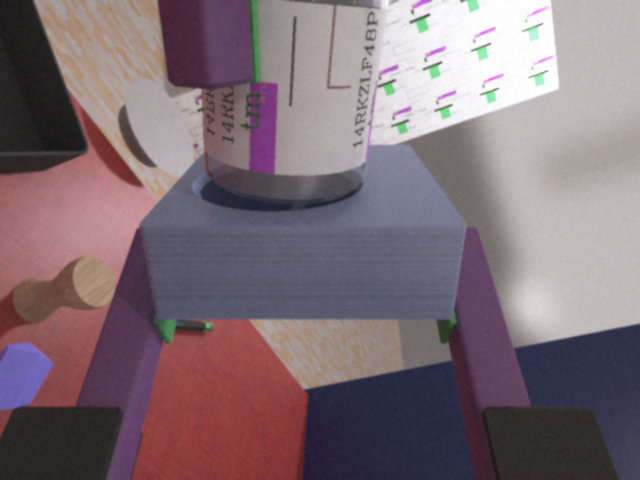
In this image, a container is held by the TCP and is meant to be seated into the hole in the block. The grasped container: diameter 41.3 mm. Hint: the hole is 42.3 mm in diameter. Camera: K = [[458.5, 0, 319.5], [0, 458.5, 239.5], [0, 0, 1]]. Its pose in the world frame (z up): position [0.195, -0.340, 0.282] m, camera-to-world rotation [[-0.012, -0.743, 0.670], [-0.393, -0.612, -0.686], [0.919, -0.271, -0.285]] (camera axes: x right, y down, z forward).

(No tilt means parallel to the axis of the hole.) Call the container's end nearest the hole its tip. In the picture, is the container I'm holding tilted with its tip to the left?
Yes

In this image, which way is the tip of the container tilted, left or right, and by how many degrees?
Left, 4 degrees

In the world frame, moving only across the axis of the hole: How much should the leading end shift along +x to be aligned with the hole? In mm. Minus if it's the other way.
4.1

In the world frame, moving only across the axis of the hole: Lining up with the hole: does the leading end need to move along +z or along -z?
-z
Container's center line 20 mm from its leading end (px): (289, 97)
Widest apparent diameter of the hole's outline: 156 px
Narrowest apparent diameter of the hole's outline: 49 px

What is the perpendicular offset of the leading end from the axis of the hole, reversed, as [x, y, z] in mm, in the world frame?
[4.1, -0.7, -2.7]
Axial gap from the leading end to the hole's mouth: 2.8 mm
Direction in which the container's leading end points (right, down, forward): [-0.08, 0.88, 0.47]
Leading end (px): (285, 175)

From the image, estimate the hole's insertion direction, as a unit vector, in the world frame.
[-0.38, -0.85, -0.37]

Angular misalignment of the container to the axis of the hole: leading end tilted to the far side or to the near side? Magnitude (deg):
Far side, 3°

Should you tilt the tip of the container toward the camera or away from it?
toward

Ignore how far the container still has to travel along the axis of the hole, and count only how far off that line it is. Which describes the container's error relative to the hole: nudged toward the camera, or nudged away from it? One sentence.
It's nudged toward the camera.

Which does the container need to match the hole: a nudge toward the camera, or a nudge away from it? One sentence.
It needs a nudge away from the camera.
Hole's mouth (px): (278, 180)
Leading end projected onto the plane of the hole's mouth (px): (285, 185)
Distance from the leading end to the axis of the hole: 5.0 mm
